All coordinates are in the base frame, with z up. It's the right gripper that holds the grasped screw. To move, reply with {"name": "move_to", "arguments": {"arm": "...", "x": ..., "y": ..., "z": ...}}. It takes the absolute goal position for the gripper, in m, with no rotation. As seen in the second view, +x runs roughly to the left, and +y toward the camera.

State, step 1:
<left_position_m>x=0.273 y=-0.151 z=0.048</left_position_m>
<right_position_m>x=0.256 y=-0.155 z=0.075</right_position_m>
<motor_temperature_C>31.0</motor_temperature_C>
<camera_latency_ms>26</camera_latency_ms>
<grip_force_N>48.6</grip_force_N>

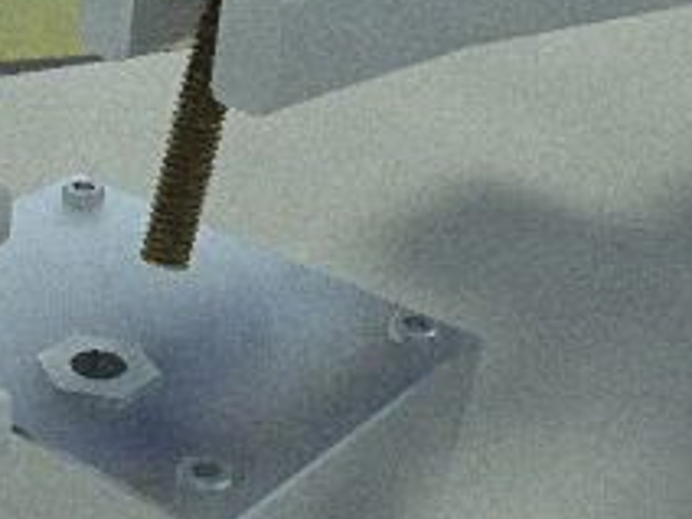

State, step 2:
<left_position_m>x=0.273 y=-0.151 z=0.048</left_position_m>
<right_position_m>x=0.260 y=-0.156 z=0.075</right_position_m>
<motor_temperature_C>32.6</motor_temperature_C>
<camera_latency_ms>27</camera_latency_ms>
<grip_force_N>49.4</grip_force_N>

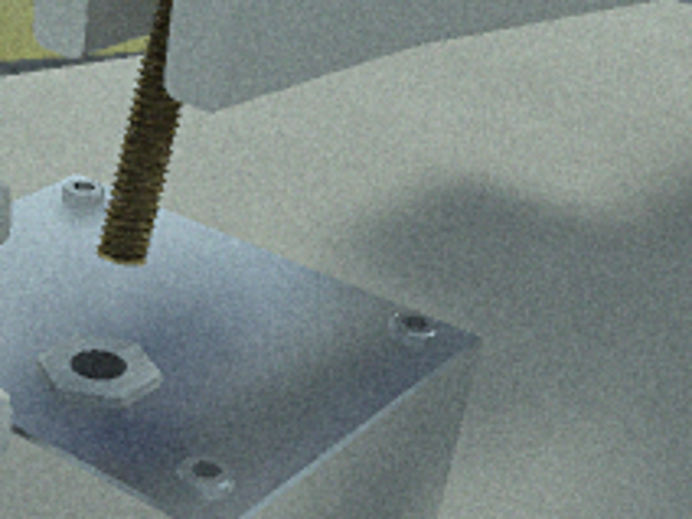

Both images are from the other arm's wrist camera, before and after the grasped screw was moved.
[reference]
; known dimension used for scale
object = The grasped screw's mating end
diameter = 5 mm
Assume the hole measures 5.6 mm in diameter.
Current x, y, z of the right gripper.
x=0.260 y=-0.156 z=0.075
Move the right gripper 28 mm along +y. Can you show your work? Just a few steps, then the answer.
Now at x=0.260 y=-0.156 z=0.075
Move by x=0.000 y=0.028 z=0.000
x: 0.260 + 0.000 = 0.260
y: -0.156 + 0.028 = -0.128
z: 0.075 + 0.000 = 0.075
Answer: {"name": "move_to", "arguments": {"arm": "right", "x": 0.260, "y": -0.128, "z": 0.075}}
